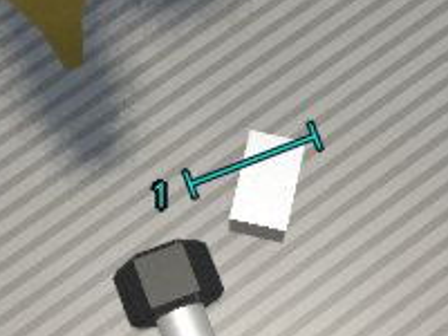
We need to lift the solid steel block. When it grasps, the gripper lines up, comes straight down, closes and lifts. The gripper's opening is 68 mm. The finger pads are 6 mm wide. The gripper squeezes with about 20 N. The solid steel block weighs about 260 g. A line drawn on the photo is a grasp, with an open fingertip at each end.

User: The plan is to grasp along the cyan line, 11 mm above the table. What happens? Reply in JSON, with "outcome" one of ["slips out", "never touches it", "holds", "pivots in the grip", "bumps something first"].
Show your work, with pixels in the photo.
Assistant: Open fingertips: (190, 184) and (315, 136)
Way in: clear.
The fingers overlap it by 16 mm from their tips.
They meet a corner or a slope.
That's too steep for friction to hold.
Answer: {"outcome": "slips out"}
